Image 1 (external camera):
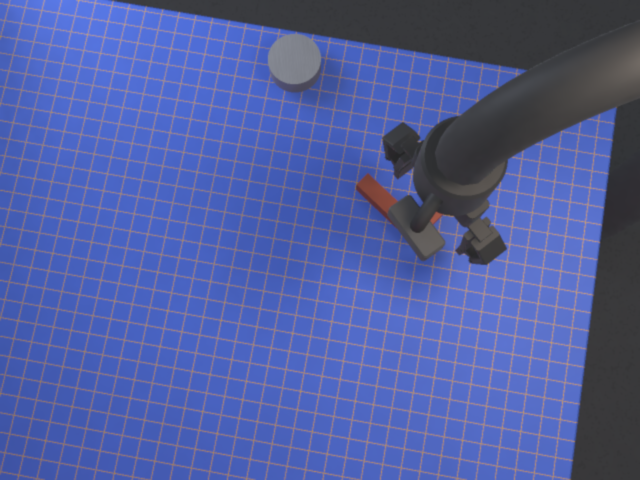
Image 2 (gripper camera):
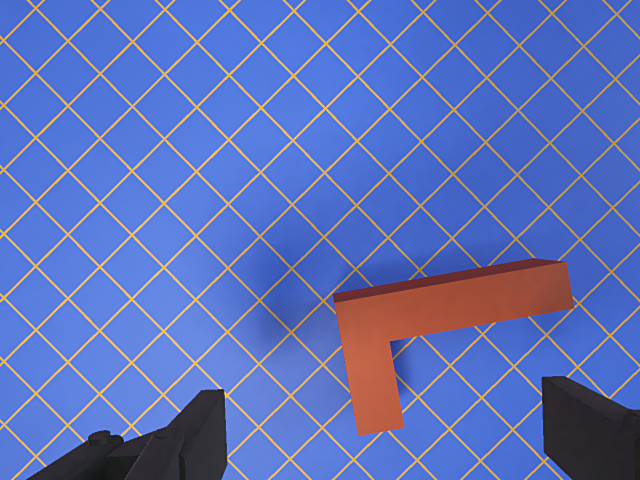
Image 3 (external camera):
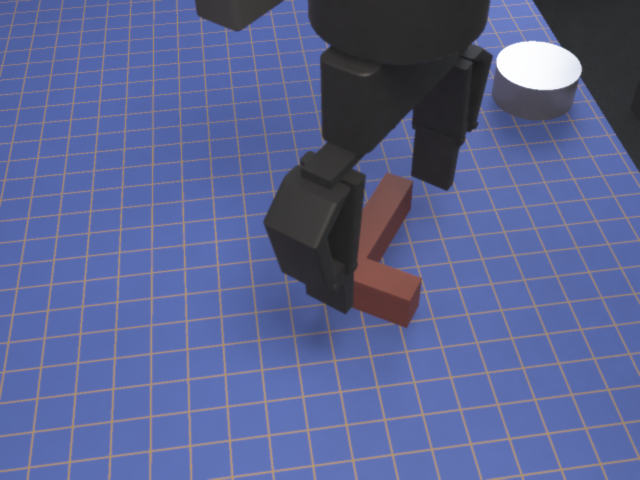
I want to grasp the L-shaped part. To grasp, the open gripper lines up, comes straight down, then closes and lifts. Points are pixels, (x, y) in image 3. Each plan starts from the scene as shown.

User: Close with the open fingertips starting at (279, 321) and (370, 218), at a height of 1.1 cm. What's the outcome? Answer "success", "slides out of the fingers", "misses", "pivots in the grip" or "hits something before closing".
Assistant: hits something before closing

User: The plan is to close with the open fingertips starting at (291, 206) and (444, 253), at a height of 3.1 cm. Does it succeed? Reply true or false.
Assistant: false

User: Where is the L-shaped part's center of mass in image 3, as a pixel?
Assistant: (374, 251)

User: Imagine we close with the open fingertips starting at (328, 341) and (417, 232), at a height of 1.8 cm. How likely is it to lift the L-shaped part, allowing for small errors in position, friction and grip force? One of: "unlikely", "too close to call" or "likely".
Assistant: likely

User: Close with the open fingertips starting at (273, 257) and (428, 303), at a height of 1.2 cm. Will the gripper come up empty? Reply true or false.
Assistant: false

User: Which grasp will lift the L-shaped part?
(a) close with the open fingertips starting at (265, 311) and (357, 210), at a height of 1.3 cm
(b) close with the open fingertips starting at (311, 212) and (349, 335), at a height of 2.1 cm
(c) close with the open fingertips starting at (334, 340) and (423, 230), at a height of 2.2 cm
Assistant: (c)

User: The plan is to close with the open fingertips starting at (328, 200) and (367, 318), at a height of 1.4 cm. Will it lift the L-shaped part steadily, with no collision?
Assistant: No

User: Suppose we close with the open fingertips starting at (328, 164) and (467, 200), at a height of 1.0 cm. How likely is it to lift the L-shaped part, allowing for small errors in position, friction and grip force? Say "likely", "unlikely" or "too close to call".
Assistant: too close to call

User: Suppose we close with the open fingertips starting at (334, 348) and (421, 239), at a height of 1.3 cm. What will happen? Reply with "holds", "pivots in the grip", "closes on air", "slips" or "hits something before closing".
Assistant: holds

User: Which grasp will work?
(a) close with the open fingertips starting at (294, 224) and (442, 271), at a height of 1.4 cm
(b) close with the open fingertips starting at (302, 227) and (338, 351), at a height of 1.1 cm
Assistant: (a)
